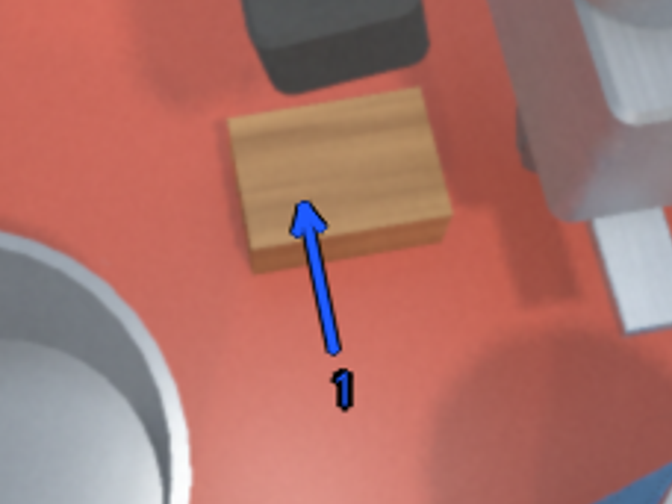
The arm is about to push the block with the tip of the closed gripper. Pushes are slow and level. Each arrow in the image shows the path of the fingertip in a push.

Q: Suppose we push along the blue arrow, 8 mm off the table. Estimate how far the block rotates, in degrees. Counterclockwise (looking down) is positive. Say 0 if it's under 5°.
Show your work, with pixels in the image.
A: The push goes from (333, 349) to (304, 206).
In the image, it goes mostly up.
The center of mass is at (335, 181). Projected to the push's height, it's at (335, 186).
The push's line passes left of the center of mass.
Pushing up, left of the center of mass, turns it clockwise.
Answer: -27
